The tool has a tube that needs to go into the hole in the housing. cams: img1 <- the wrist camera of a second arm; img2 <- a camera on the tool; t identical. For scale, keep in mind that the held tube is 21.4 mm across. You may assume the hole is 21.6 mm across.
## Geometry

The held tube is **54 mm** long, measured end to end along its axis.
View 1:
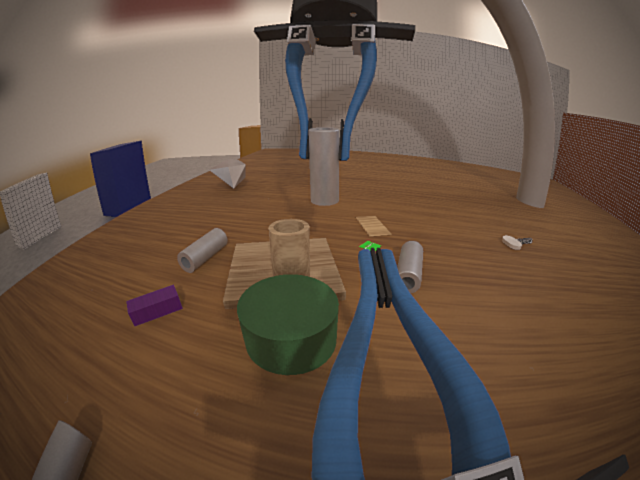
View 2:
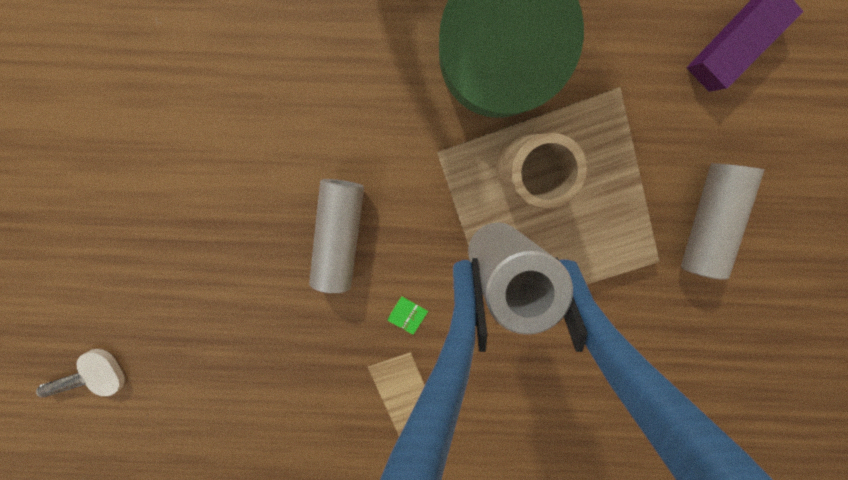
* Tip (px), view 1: (324,200)
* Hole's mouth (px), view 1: (288,226)
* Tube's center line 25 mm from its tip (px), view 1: (324,168)
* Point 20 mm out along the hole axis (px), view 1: (287,199)
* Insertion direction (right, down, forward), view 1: [0.00, 0.89, 0.46]
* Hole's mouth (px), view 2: (549,171)
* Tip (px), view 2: (496,250)
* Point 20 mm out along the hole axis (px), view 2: (565,176)
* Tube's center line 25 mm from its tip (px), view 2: (508,266)
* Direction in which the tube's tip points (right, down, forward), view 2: [0.01, -0.19, 0.98]
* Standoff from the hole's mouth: 11 mm
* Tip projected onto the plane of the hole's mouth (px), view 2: (493,243)
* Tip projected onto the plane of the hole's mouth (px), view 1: (324,213)

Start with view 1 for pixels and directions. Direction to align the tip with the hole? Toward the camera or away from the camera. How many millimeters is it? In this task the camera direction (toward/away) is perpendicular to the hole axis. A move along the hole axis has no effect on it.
23 mm toward

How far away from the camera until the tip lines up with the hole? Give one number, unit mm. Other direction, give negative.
-23

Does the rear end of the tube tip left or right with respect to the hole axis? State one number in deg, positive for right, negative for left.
-1.3

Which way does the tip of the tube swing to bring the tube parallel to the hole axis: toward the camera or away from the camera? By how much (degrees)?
3.3 degrees toward

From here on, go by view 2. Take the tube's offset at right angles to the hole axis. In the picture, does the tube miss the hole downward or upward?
It misses downward in the picture.

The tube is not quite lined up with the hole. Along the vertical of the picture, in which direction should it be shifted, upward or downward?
Upward
